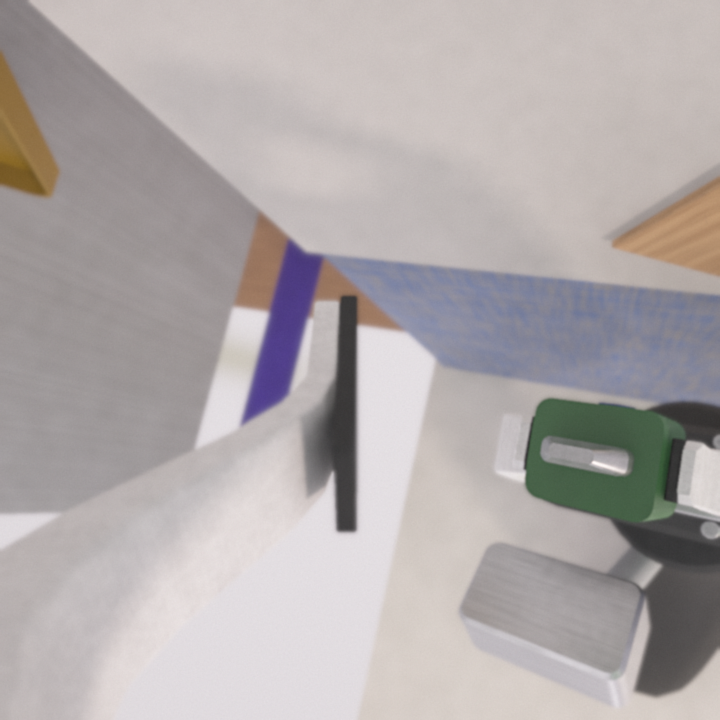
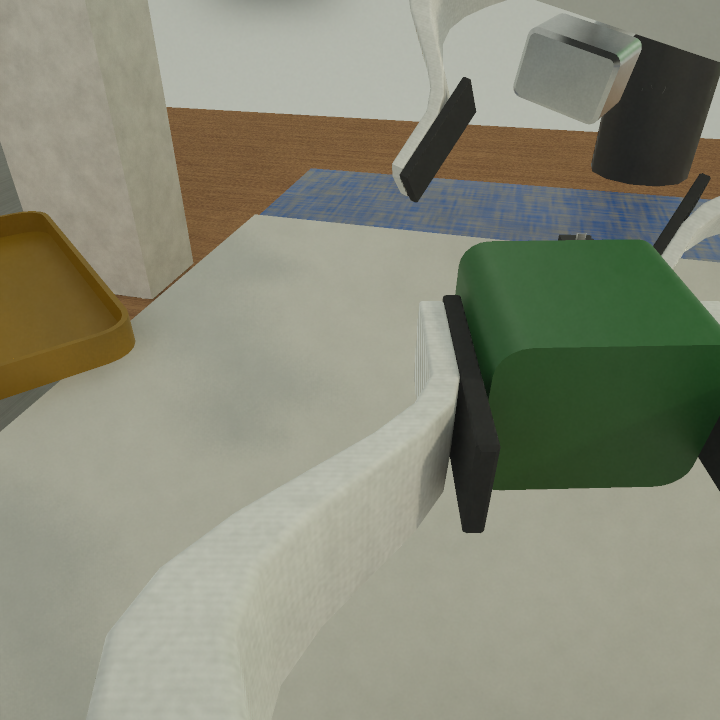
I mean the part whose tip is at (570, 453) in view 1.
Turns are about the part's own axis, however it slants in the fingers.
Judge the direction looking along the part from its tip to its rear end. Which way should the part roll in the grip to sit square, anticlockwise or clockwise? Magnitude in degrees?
0.0°
